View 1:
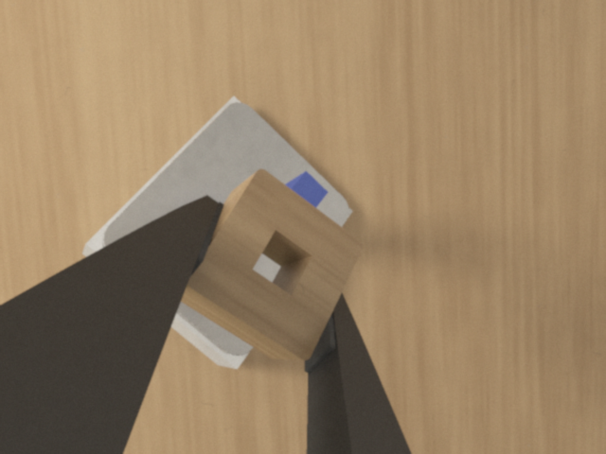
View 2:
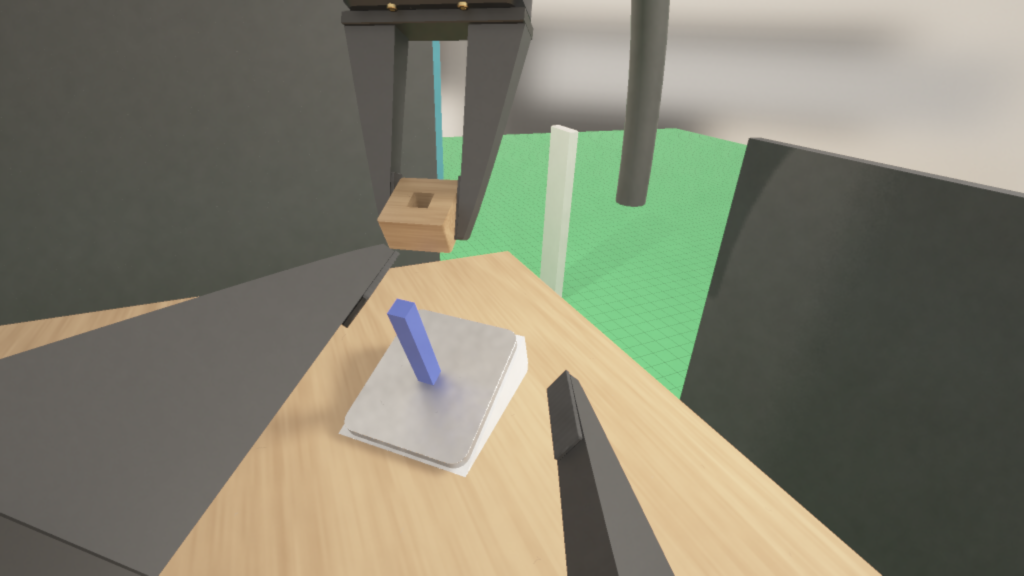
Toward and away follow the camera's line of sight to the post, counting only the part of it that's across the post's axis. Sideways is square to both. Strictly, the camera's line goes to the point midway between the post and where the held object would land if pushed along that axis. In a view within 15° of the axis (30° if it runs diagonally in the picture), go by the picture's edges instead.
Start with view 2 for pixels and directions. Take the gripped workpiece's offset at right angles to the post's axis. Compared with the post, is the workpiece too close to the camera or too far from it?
Too far

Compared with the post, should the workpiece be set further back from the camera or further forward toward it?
Further forward

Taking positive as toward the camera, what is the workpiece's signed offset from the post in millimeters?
-27.7 mm

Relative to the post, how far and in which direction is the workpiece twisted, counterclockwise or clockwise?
It's twisted 8° counterclockwise.

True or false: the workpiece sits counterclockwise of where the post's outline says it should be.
True.

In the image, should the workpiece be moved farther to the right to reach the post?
No

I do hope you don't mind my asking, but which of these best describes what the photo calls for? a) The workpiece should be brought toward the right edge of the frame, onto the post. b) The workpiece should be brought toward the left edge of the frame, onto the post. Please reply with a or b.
b

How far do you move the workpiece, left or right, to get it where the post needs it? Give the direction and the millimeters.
26.6 mm left
